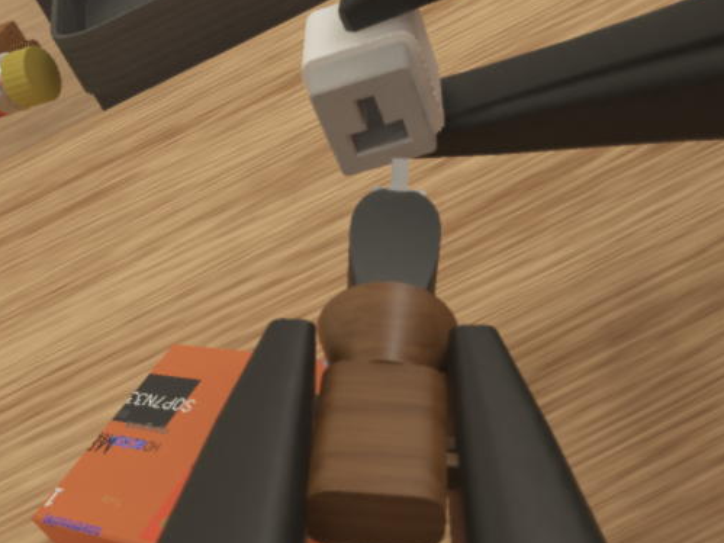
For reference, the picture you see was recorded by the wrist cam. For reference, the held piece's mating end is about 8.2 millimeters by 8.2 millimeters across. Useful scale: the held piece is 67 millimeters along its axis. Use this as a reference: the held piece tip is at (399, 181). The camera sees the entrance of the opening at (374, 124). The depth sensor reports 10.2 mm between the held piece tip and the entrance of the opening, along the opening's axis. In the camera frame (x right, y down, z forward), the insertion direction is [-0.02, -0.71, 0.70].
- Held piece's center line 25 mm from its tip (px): (392, 278)
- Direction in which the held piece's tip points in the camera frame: [0.04, -0.65, 0.76]
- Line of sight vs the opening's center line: 32 degrees
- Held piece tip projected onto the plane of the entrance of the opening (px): (397, 144)
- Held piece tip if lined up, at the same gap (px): (374, 161)
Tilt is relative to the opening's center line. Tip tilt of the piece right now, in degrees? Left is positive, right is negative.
-3°
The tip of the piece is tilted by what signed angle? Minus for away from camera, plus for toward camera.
-5°
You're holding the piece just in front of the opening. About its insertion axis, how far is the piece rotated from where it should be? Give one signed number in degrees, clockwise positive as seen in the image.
+22°
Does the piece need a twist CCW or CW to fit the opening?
It needs a 22° twist CCW.
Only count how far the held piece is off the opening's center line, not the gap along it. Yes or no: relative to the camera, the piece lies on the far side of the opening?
Yes
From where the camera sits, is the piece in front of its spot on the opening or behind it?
behind
